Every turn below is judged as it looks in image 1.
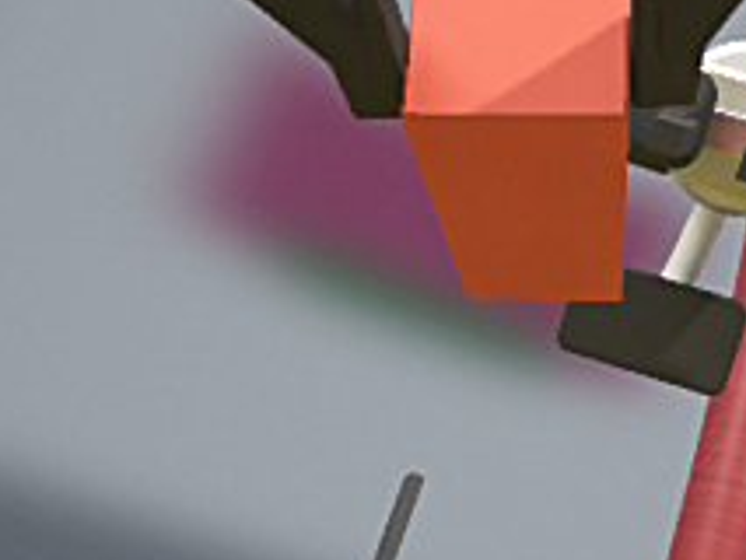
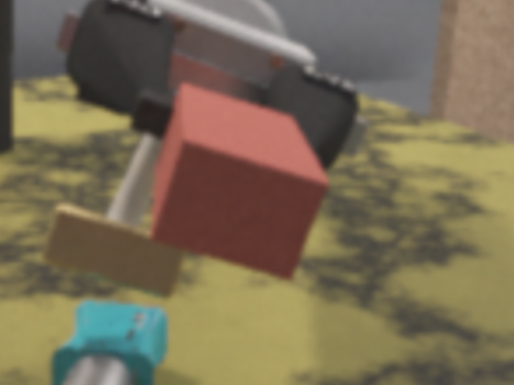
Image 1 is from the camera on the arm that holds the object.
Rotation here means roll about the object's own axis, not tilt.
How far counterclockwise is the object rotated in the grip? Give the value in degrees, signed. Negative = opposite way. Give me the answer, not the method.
-3

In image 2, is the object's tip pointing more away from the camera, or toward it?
Toward
